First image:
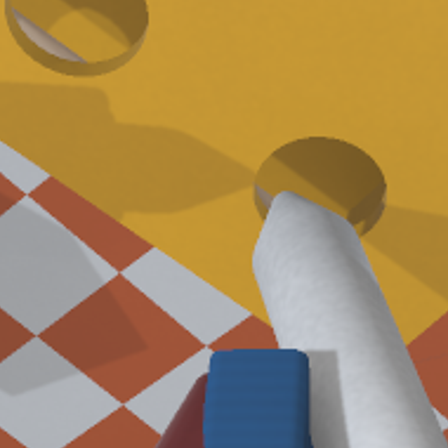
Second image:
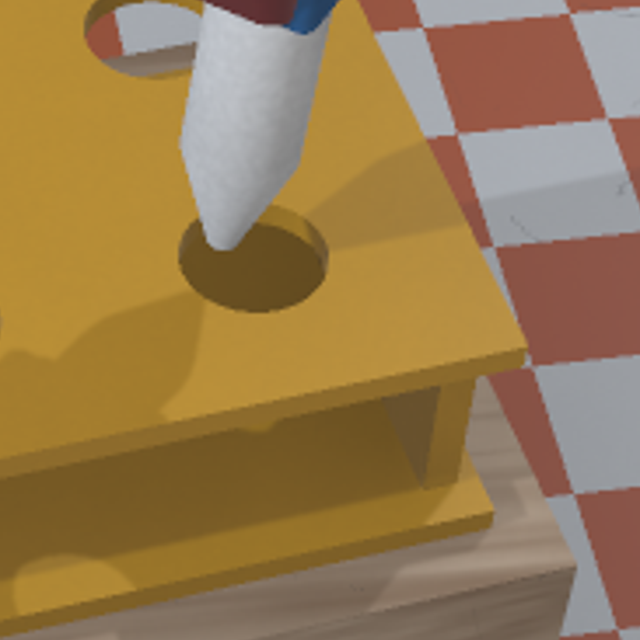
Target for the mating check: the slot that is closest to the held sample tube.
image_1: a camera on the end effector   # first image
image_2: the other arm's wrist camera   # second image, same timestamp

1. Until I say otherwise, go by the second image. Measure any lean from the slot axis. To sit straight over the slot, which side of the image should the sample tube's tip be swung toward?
Right

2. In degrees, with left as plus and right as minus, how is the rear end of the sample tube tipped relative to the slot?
-6°

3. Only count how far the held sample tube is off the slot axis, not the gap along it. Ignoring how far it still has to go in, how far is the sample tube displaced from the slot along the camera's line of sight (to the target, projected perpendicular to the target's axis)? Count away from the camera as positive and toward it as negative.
-2 mm

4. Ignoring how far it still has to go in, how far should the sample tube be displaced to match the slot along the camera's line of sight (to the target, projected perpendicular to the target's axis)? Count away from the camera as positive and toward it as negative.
+2 mm

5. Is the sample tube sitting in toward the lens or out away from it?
in

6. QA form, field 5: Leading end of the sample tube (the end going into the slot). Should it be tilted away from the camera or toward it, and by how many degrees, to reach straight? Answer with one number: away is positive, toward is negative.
14°

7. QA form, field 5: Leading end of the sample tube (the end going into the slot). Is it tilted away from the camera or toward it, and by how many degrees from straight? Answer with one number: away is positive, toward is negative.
-14°

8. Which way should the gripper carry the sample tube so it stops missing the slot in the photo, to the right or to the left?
It should carry it to the right.
